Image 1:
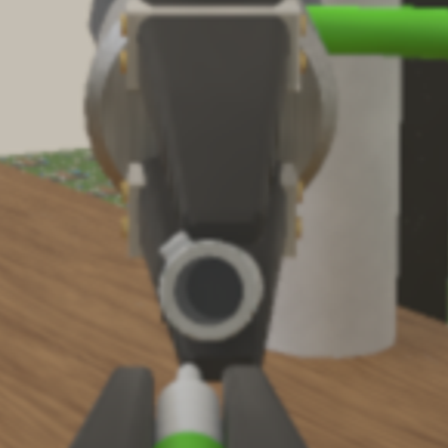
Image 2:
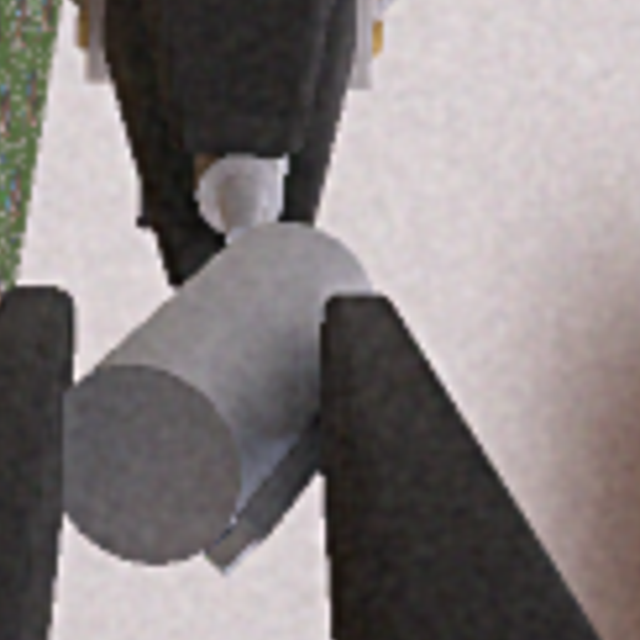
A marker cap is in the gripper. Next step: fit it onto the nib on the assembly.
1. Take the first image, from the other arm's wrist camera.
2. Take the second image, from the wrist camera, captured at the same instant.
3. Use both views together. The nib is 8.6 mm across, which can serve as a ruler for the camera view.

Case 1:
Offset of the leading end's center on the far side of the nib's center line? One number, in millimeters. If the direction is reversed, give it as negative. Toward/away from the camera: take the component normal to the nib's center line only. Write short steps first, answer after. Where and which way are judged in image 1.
Image 1: leading end at (208, 290), nib at (188, 374)
Image 2: leading end at (292, 307), nib at (241, 240)
Let g be the gap along the axis, d the offset away from image 1's camera, and s the offset to the right in image 1
s ≈ 2.9 mm
In image 1 it looks 11.6 mm out along the axis: 0.38 g - 0.92 d + 0.02 s = 11.6
In image 2 it looks 3.9 mm across the axis (right is positive): -1.0 d + 0.06 s = 3.9
Solving: g = 21.4 mm, d = -3.7 mm
Answer: -3.7

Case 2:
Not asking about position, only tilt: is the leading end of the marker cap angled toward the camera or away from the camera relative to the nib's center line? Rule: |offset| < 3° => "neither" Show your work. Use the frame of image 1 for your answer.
Leading end at (208, 290)
30 mm back along its center line: (217, 287)
If it were straight, that would be at (206, 226)
The difference has a component of 57.4 px away from the camera
At about 6.0 px/mm, that's 57.4 / 6.0 = 9.6 mm
Its back end leans asin(9.6 / 30) = 19° that way, so its leading end points toward the camera
Answer: toward

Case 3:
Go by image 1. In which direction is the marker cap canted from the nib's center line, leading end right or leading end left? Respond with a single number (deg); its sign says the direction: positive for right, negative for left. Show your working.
Leading end at (208, 290)
30 mm back along its center line: (217, 287)
If it were straight, that would be at (206, 226)
The difference has a component of 10.3 px right
At about 6.32 px/mm, that's 10.3 / 6.32 = 1.6 mm
Its back end leans asin(1.6 / 30) = 3° that way, so its leading end points left
Answer: -3

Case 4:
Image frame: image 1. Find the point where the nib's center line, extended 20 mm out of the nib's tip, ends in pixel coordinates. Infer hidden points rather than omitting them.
(188, 319)

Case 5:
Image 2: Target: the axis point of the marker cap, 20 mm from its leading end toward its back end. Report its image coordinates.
(210, 393)

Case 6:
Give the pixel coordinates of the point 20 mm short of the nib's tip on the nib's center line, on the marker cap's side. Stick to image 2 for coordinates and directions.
(243, 334)

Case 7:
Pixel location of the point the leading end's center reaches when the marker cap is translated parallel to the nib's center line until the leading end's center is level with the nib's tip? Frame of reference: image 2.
(286, 209)

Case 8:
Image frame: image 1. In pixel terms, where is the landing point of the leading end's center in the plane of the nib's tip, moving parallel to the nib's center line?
(210, 346)

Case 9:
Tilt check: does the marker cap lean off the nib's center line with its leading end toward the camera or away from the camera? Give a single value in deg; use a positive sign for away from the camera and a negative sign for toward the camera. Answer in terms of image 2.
5

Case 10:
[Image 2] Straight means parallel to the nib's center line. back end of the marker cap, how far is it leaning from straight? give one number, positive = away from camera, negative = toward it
-5°
